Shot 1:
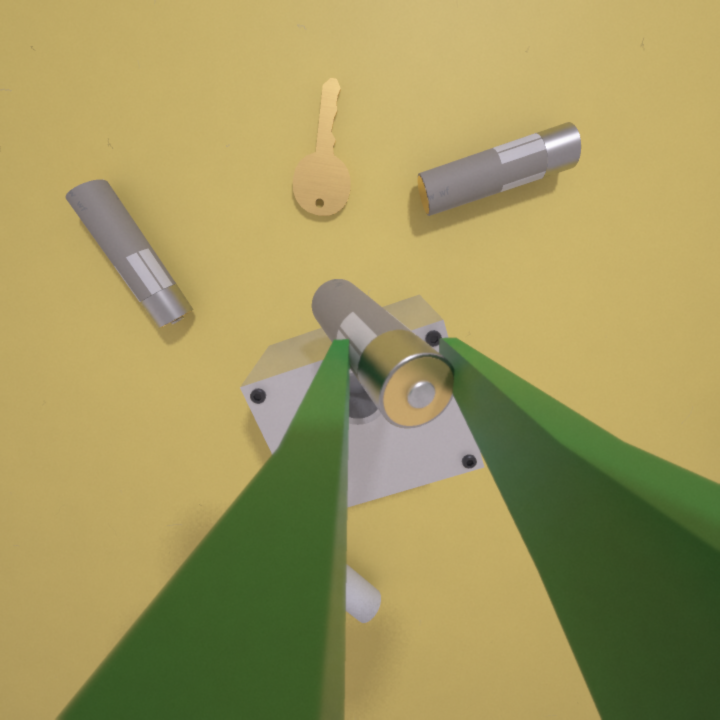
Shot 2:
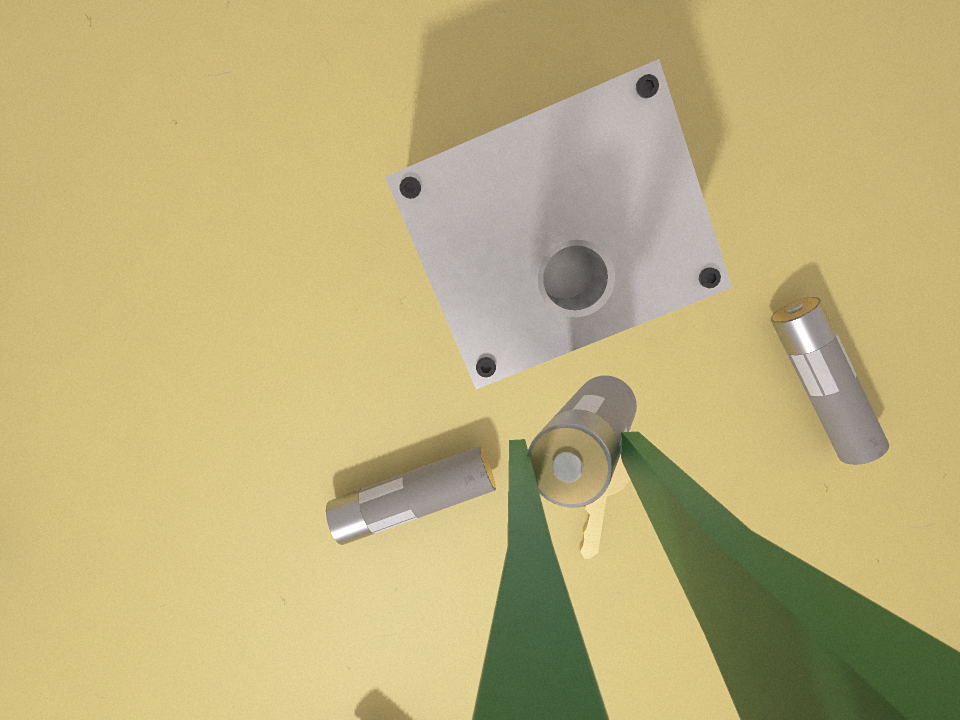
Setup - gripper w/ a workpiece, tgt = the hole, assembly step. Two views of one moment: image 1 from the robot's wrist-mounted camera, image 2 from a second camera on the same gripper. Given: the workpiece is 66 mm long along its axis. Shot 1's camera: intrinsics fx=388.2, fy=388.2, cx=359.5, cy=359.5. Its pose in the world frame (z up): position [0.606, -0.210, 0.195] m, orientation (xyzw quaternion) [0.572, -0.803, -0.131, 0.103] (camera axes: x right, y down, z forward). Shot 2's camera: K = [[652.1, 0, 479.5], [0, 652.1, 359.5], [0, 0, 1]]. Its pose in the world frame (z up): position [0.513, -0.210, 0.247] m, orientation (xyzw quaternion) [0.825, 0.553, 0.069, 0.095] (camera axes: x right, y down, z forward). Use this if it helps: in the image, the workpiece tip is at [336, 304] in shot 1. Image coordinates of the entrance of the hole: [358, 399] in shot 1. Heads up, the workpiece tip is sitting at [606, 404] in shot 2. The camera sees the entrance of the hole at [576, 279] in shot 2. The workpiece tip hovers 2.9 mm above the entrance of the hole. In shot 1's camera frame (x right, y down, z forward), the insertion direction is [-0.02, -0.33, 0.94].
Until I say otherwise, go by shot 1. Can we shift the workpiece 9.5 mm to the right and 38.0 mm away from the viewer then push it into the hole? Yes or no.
No. Tilt the workpiece's rear end 18° to the left and 6° toward the viewer, pivoting on its leading end. Then make that move, and slide it straight in.
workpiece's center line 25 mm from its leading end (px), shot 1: [359, 328]
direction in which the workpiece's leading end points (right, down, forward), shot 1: [-0.32, -0.41, 0.85]
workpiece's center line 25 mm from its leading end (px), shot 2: [594, 423]
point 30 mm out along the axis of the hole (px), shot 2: [594, 292]
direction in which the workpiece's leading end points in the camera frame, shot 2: [0.30, -0.13, 0.94]
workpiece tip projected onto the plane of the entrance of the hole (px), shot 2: [604, 402]
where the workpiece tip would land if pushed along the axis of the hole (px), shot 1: [337, 302]
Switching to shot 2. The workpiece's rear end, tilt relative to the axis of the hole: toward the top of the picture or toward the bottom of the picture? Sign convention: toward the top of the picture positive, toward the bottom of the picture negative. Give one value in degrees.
5
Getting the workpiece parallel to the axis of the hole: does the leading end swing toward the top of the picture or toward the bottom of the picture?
up
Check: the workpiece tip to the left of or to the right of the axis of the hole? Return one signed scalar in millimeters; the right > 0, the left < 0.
9.8
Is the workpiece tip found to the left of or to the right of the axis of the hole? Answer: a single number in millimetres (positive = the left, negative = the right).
-9.8
